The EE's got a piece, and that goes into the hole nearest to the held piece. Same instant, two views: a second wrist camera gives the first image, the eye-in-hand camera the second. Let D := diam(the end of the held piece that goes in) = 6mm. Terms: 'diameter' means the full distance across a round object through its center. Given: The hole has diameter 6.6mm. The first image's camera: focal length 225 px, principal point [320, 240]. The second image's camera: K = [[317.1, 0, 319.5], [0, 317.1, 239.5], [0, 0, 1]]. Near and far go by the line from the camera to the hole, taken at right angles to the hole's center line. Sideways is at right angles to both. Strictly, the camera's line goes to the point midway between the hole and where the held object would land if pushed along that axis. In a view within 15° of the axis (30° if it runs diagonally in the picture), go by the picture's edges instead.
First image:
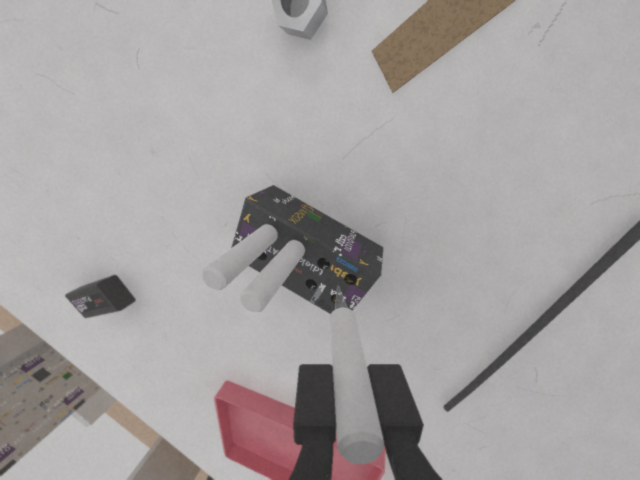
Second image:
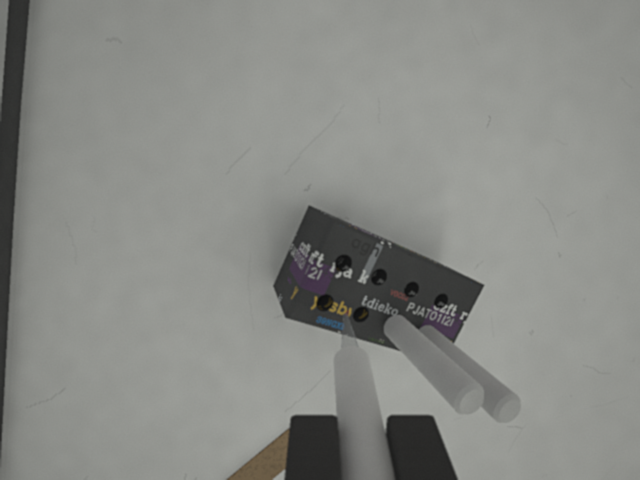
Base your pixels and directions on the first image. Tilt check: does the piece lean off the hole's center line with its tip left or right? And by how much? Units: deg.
left, 15 degrees
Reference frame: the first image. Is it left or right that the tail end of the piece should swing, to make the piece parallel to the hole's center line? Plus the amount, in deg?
left, 15 degrees
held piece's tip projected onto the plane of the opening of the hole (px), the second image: [336, 303]
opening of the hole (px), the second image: [324, 302]
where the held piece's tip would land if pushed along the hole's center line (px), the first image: [341, 276]
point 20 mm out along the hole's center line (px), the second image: [345, 332]
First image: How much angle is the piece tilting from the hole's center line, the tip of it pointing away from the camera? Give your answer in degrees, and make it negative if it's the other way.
9
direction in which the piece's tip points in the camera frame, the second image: [0.00, -0.35, 0.94]
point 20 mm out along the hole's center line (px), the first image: [342, 307]
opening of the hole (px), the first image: [350, 279]
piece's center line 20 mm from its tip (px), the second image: [350, 356]
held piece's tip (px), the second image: [345, 314]
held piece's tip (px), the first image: [338, 286]
